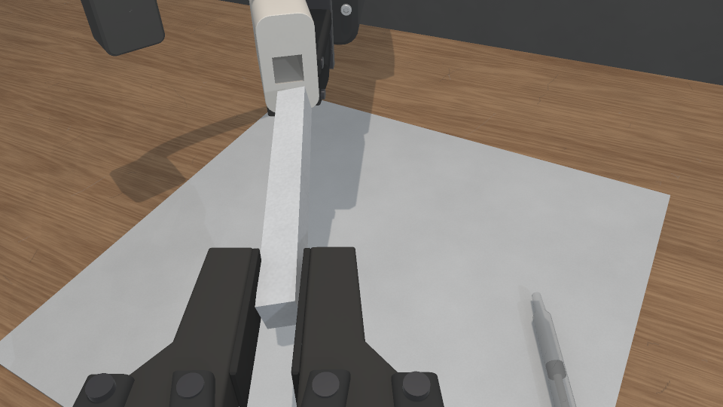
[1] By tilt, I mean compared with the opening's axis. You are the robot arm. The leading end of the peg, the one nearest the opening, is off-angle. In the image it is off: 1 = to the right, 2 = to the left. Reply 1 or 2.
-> 1
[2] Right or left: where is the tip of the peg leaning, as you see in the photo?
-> right
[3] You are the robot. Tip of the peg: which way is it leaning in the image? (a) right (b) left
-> a
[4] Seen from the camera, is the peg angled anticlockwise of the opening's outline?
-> Yes
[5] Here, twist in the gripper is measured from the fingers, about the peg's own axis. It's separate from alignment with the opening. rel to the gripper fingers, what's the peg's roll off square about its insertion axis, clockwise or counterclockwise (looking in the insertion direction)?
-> counterclockwise
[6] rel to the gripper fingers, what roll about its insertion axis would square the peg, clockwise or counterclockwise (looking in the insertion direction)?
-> clockwise
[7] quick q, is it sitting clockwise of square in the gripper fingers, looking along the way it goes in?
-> no
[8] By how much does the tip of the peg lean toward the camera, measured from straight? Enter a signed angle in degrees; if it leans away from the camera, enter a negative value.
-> 2°
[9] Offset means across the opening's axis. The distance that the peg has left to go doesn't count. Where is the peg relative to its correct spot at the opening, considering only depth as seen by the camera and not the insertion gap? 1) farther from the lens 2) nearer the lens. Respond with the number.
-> 1
